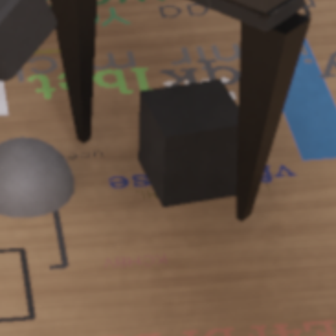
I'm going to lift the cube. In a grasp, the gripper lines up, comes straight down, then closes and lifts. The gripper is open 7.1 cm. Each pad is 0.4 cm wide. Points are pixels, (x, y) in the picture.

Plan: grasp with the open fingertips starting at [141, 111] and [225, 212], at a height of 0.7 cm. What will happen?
It's held firmly, and lifts cleanly.
